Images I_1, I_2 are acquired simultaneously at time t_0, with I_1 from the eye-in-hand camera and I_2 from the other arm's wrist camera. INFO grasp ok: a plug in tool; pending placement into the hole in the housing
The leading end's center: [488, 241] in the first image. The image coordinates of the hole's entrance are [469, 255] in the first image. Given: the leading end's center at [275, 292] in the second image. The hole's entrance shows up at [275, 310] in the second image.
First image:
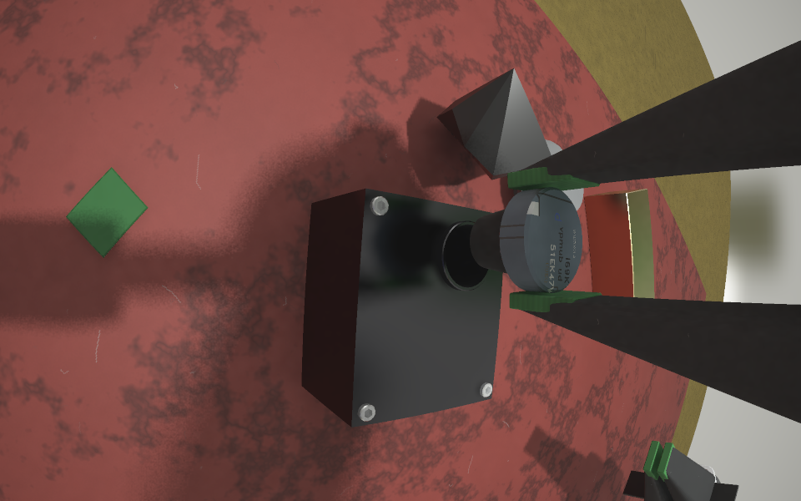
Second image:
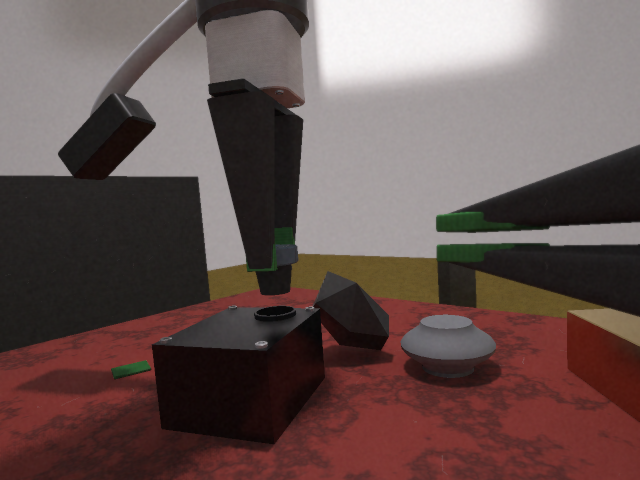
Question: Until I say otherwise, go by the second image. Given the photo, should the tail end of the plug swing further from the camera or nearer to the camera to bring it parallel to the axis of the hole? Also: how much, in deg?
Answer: 1 degree nearer
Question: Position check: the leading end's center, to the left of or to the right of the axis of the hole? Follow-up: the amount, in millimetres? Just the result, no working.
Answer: 1.3 mm right
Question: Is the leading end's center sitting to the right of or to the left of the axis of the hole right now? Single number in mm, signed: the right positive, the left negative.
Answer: 1.3
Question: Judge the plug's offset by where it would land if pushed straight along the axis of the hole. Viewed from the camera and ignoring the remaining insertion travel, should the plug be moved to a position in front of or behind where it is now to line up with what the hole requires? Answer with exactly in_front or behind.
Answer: in_front
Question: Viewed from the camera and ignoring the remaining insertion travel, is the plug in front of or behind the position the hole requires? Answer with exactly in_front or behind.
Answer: behind
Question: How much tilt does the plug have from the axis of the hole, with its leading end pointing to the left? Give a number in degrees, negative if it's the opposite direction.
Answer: 0
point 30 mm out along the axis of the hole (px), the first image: [528, 257]
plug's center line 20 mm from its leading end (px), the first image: [530, 240]
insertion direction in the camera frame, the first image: [-0.56, 0.00, 0.83]
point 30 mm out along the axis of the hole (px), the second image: [271, 267]
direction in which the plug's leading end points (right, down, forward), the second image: [0.07, 0.99, 0.09]
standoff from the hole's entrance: 11.5 mm
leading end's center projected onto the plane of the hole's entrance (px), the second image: [276, 308]
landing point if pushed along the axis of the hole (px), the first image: [467, 242]
